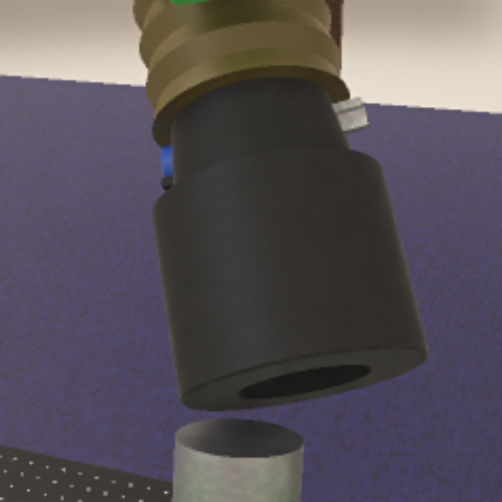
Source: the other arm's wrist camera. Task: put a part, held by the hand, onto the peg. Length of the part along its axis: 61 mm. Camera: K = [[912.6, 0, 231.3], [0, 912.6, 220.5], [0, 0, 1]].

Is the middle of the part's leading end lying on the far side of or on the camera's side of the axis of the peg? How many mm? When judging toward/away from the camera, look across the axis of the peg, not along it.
Camera's side, 0.1 mm

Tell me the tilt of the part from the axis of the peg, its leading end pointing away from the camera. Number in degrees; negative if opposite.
-24

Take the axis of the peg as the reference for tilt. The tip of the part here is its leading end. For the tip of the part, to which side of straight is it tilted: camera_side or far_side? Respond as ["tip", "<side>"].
["tip", "camera_side"]

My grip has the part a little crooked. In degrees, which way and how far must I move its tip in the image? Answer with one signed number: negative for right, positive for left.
14°

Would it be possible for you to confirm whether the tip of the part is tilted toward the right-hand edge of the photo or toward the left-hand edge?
It is tilted toward the right-hand edge.

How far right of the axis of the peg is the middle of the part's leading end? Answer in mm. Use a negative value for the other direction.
+6.0

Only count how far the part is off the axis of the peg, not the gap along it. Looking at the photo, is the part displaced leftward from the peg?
No
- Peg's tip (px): [239, 437]
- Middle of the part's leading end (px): [304, 382]
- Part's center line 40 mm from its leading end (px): [233, 27]
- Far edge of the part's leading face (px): [311, 400]
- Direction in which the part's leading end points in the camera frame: [0.17, 0.92, -0.34]
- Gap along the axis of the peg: 5.7 mm
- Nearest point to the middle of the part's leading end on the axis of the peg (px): [242, 378]
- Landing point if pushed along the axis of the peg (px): [301, 441]
